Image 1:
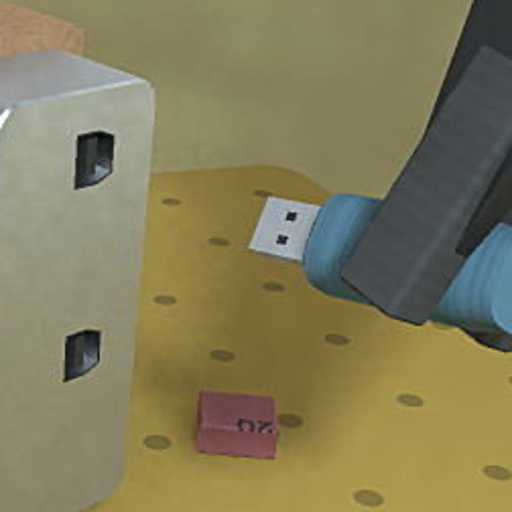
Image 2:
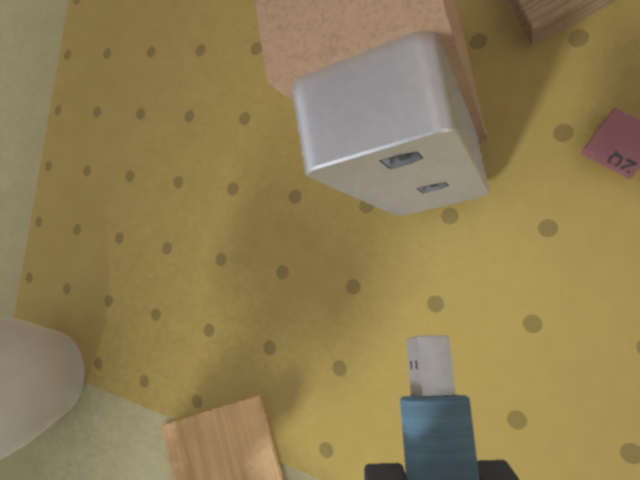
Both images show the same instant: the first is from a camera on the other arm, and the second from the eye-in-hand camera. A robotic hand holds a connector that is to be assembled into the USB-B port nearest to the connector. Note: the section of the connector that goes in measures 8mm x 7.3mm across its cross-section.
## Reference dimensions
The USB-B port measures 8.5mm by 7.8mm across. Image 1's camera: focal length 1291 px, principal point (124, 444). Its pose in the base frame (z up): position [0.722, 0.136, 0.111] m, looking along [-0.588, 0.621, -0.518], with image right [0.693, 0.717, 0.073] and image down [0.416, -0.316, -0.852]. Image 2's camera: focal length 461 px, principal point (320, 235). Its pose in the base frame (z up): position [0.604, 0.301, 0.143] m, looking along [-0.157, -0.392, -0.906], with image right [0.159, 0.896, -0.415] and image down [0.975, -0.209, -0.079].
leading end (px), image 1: (272, 231)
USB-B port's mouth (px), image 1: (94, 158)
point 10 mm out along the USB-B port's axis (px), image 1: (136, 176)
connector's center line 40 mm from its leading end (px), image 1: (509, 281)
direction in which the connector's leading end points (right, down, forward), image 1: [-0.65, -0.27, 0.71]
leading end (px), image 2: (427, 336)
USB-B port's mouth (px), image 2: (402, 159)
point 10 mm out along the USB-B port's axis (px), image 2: (410, 202)
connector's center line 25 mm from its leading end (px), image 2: (440, 465)
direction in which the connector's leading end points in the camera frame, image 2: [-0.03, -0.95, 0.30]
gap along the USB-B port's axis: 40 mm
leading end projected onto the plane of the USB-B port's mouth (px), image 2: (393, 161)
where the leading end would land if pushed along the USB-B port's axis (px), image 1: (87, 154)

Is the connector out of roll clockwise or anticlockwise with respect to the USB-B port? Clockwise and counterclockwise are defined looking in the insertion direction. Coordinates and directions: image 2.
clockwise

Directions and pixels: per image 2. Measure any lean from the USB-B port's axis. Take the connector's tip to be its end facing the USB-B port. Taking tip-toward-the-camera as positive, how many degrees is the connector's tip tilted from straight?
-9 degrees

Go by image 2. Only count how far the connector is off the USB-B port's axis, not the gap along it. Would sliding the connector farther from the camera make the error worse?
No

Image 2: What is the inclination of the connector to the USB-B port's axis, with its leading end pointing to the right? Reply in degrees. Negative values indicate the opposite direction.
5

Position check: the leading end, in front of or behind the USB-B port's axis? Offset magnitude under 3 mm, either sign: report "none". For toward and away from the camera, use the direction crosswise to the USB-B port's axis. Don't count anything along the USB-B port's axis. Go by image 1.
none
